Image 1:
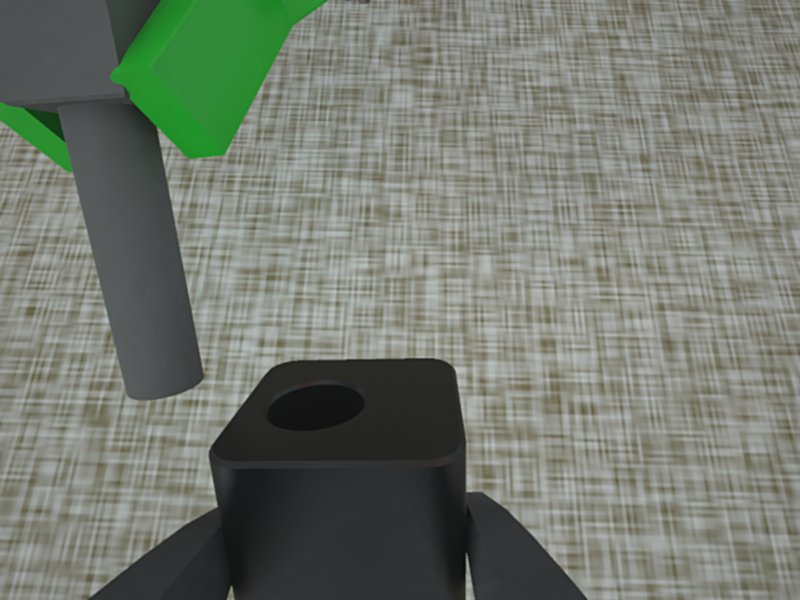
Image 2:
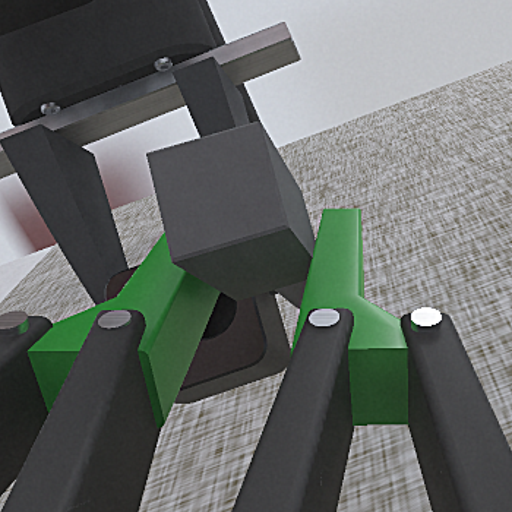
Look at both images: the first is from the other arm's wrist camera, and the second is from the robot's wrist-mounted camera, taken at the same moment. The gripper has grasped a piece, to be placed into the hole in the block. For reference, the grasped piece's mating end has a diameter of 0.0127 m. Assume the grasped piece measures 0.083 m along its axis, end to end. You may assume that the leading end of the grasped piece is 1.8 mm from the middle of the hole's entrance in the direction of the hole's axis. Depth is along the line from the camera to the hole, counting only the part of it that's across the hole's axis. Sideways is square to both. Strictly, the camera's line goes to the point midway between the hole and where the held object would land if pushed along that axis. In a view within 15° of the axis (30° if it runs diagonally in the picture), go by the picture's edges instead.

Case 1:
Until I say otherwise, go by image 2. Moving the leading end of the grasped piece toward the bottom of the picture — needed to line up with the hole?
yes
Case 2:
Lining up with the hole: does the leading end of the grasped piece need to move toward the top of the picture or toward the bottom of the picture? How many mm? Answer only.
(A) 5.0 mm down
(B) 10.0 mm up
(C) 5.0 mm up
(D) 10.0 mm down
A
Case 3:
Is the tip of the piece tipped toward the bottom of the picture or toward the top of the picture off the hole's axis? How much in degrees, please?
0°
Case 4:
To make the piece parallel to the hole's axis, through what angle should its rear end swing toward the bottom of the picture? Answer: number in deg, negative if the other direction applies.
0
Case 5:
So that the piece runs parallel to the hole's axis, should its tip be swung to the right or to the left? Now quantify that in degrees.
1° right
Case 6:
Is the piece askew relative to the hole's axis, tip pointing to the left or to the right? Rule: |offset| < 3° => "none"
none
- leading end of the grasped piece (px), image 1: [166, 383]
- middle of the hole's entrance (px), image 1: [316, 402]
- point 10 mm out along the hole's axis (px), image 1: [310, 348]
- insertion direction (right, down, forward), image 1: [0.03, 0.96, 0.28]
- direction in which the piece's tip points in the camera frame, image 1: [0.05, 0.96, 0.27]
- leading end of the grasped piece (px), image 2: [309, 286]
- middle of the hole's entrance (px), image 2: [203, 307]
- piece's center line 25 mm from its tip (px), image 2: [291, 267]
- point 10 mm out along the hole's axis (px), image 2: [190, 301]
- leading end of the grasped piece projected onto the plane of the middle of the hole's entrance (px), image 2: [310, 288]
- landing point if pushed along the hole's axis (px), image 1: [168, 392]
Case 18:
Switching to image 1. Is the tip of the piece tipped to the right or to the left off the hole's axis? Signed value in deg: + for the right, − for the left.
1
